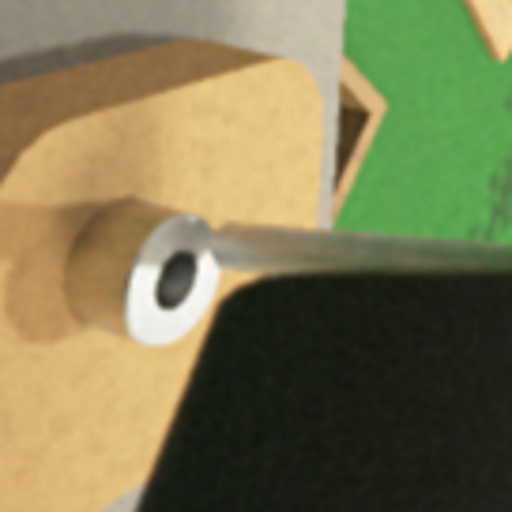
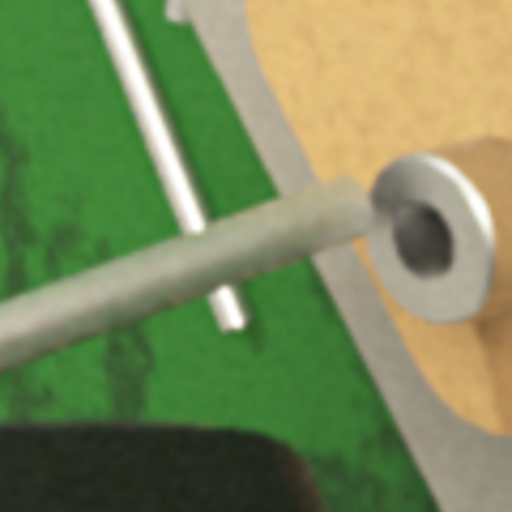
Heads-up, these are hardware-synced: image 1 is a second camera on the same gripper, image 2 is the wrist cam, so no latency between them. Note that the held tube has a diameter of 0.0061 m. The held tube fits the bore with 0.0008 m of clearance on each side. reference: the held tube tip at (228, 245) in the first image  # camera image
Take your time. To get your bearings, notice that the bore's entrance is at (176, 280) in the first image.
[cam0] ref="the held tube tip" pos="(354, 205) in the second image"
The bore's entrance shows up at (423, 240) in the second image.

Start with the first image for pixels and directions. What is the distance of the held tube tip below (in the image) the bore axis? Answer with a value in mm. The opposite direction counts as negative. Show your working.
Tip at (228, 245), bore at (176, 280)
Gap along the axis ≈ 2.4 mm
Pushed straight in, it lands at (211, 241)
Its miss has a component of 47.6 px toward the top of the picture
Scale that way ≈ 8.56 px/mm
Offset = 47.6 / 8.56 = 5.6 mm
Final answer: -5.6
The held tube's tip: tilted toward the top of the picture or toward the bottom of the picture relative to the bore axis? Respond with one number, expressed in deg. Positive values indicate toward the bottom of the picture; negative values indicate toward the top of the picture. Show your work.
Tip at (228, 245)
20 mm back along its center line: (367, 258)
If it were straight, that would be at (373, 286)
The difference has a component of 24.9 px toward the top of the picture
At about 8.73 px/mm, that's 24.9 / 8.73 = 2.9 mm
Its tail end leans asin(2.9 / 20) = 8° that way, so its tip points toward the bottom of the picture
Final answer: 8
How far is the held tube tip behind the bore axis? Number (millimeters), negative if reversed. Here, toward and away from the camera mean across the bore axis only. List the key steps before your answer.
The first image: tip at (228, 245), bore at (176, 280)
The second image: tip at (354, 205), bore at (423, 240)
Let g be the gap along the axis, d the offset away from the first image's camera, and s the offset downward in the first image
s ≈ -5.6 mm
In the first image it looks 4.0 mm out along the axis: 0.82 g + 0.57 d + 0.01 s = 4.0
In the second image it looks -4.9 mm across the axis (down is positive): -0.97 d + 0.24 s = -4.9
Solving: g = 2.4 mm, d = 3.7 mm
Final answer: 3.7
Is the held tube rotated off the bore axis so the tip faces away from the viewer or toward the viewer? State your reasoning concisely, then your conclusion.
If it were straight, the held tube would be seen about 56° from end-on
It's seen about 49° from end-on
Its tail end leans 56 - 49 = 7° toward the viewer, so its tip points away from the viewer
Final answer: Away
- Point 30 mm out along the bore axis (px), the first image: (401, 346)
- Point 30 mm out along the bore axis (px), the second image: (139, 314)
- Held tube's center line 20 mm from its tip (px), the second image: (162, 277)
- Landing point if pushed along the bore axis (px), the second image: (375, 200)
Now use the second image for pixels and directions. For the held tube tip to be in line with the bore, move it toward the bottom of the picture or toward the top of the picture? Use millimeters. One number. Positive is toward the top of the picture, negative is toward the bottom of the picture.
-4.8
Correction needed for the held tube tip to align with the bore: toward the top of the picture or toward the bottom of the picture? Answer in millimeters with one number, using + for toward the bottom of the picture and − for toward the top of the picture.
4.8
